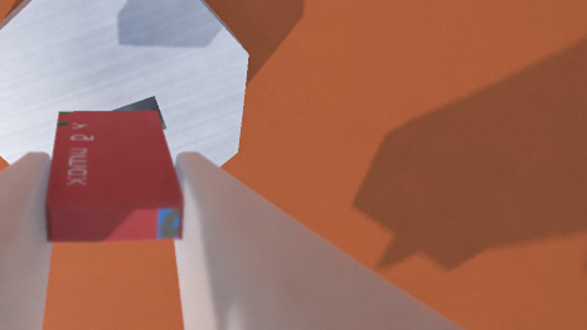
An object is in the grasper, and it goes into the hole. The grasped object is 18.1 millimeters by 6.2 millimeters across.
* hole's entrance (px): (115, 127)
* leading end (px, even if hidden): (108, 124)
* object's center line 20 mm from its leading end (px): (111, 171)
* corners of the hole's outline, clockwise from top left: (63, 126), (154, 95), (166, 128), (77, 158)
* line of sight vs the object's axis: 21°
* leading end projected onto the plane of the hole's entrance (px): (108, 102)
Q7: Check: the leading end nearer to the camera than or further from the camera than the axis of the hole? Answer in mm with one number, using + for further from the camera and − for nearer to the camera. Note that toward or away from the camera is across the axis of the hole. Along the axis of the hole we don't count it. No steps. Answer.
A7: -6
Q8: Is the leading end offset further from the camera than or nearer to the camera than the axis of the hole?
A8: nearer
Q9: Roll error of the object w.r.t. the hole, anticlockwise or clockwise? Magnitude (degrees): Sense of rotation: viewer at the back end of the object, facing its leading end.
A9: clockwise, 20°
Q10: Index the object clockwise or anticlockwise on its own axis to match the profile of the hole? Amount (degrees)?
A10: anticlockwise, 20°
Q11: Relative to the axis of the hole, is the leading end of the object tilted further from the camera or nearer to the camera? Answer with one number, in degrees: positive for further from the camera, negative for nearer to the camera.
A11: 2
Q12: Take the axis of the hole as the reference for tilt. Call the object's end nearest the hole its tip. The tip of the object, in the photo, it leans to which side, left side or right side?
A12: left
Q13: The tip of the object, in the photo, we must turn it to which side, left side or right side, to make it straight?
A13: right
